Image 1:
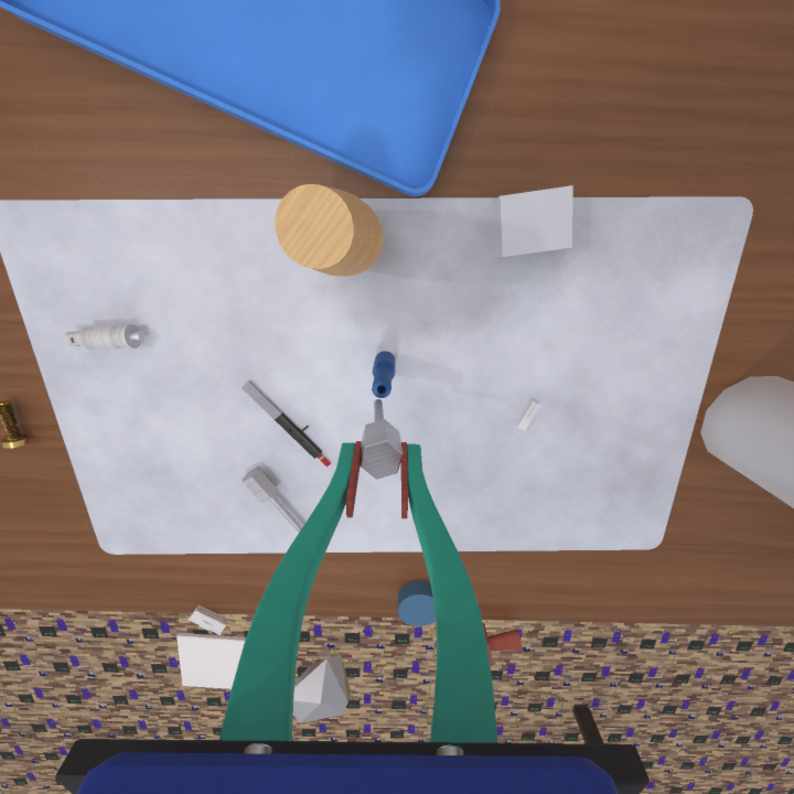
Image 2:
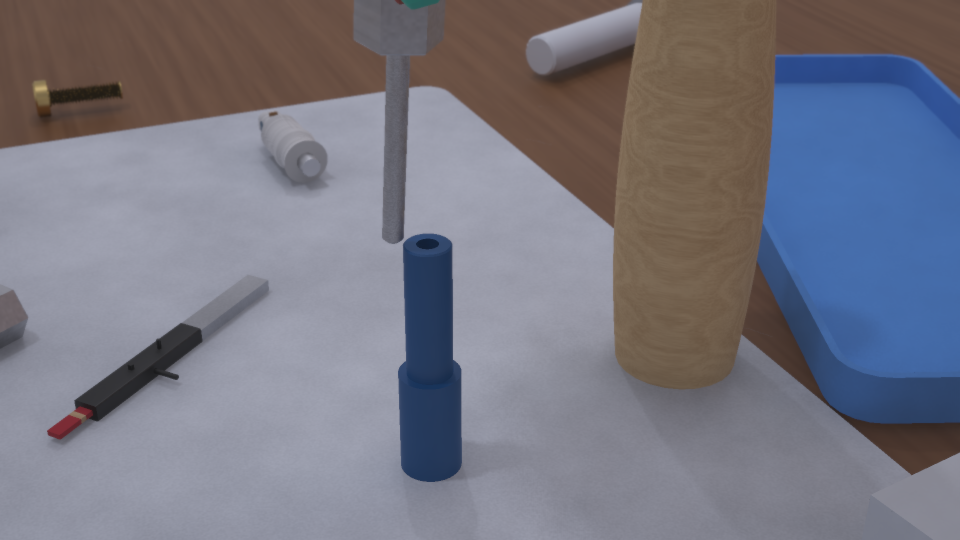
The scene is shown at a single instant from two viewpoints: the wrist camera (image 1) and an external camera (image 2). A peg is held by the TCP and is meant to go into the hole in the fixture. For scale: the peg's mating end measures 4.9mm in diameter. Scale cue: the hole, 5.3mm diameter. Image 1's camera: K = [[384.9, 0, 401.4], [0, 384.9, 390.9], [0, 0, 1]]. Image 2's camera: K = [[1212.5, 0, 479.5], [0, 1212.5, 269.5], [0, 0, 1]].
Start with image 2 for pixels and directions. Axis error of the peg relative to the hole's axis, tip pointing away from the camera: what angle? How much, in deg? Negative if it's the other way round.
3.2
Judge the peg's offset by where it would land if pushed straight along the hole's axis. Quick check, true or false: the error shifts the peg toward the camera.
True
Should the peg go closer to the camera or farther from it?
Farther
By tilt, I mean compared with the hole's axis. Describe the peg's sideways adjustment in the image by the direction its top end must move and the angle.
Left, 3.1°
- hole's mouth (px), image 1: (381, 389)
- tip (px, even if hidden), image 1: (378, 402)
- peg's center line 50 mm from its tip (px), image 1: (380, 438)
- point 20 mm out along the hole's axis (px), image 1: (379, 401)
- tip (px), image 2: (392, 240)
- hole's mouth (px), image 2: (427, 243)
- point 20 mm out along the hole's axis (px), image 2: (426, 163)
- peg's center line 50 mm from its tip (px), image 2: (399, 29)
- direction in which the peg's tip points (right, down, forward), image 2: [-0.06, 0.85, 0.53]
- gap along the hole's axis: 1.6 mm
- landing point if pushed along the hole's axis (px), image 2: (393, 246)
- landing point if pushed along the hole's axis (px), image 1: (378, 401)
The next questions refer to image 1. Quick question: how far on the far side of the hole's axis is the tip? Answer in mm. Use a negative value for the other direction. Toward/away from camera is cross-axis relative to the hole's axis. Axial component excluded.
7.9
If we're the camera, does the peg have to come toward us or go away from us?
toward us
